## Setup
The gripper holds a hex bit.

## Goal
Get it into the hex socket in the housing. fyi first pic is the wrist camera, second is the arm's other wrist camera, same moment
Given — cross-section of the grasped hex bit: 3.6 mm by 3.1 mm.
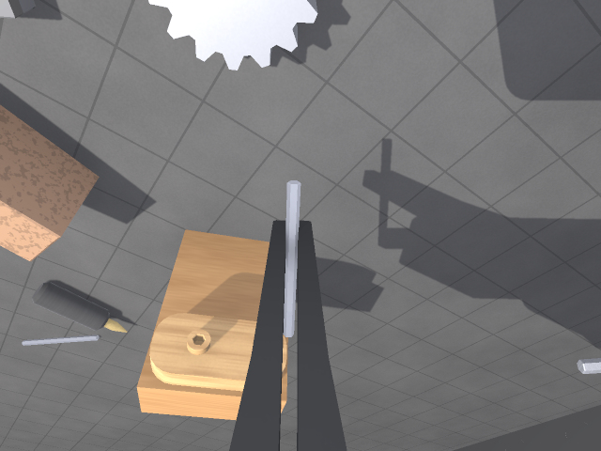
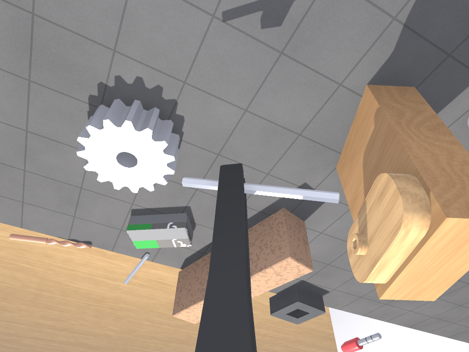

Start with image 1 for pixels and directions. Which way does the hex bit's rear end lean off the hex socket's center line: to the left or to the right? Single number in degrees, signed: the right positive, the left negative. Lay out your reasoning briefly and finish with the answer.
Leading end at (288, 334)
50 mm back along its center line: (293, 196)
If it were straight, that would be at (328, 226)
The difference has a component of 36.2 px to the left
At about 3.94 px/mm, that's 36.2 / 3.94 = 9.2 mm
Its rear end leans asin(9.2 / 50) = 11° that way, so its leading end points to the right
Final answer: -11
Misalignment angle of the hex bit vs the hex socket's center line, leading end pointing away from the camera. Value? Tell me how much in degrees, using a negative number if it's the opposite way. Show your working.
If it were straight, the hex bit would be seen about 32° from end-on
It's seen about 45° from end-on
Its rear end leans 45 - 32 = 13° further from the camera, so its leading end points nearer to the camera
Final answer: -13
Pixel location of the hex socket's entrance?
(198, 339)
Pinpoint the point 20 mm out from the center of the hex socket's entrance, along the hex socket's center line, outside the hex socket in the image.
(201, 307)
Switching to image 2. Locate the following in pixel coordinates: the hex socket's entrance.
(354, 243)
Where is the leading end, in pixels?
(339, 197)
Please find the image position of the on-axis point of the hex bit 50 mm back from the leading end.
(193, 182)
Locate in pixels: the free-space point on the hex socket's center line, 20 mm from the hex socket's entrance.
(303, 241)
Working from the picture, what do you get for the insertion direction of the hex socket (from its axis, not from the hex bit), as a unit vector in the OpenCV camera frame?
[1.00, 0.04, 0.02]
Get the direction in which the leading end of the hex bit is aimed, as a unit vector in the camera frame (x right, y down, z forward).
[0.96, 0.09, -0.27]
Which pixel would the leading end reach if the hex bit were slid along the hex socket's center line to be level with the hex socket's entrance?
(385, 199)
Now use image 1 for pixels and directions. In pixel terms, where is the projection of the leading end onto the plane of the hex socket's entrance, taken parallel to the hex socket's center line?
(280, 356)
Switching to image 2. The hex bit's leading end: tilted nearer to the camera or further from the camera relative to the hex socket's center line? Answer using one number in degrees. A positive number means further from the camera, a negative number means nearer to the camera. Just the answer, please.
-16
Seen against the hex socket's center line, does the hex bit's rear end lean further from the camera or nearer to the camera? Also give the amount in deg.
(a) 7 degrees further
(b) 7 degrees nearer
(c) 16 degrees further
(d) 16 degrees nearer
c
